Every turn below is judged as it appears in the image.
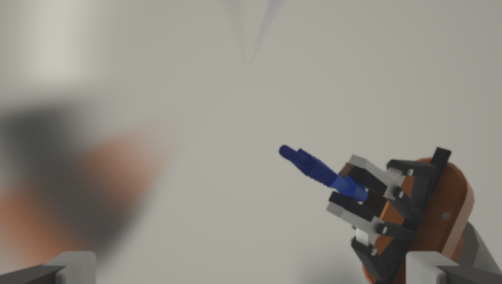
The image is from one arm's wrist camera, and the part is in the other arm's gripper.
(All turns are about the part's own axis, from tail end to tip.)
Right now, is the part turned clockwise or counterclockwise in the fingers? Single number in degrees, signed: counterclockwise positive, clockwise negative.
-16.1
